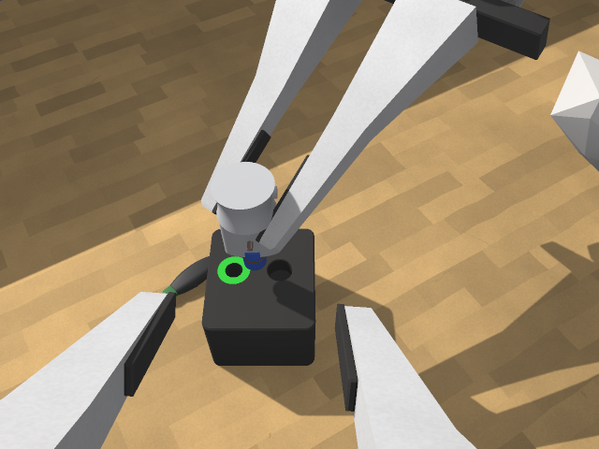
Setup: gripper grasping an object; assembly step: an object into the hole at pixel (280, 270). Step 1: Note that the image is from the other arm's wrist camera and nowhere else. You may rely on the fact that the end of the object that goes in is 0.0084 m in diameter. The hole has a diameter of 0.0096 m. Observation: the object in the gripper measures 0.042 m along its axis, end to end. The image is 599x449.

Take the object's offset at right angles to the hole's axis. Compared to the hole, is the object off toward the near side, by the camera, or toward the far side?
Toward the near side, 1.5 mm.

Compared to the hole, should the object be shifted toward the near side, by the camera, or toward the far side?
Toward the far side, 1.5 mm.

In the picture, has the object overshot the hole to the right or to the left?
It has overshot to the left.
